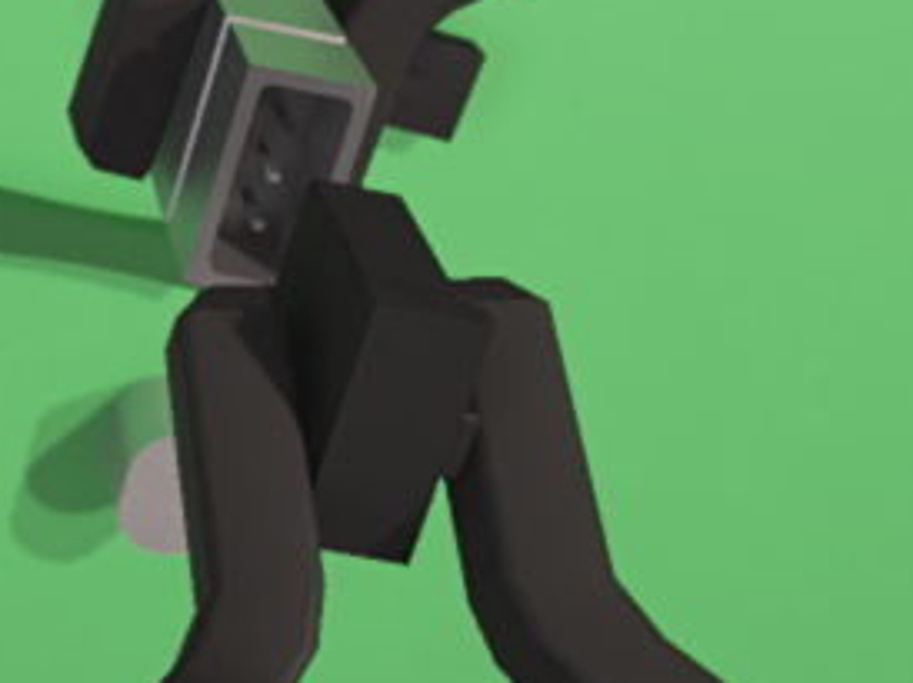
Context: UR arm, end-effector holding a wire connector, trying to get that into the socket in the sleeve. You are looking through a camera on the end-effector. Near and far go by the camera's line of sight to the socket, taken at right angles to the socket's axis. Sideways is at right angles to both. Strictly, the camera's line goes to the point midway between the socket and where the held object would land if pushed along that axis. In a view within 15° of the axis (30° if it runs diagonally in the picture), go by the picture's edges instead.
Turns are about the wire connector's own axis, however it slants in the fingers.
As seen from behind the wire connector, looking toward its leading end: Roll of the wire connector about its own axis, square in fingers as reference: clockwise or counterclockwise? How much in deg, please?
14° clockwise
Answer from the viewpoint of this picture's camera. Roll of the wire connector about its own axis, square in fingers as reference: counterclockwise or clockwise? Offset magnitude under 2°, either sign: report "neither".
Clockwise
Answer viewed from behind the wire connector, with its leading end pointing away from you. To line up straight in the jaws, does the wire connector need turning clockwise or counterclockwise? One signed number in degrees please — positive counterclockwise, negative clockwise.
14
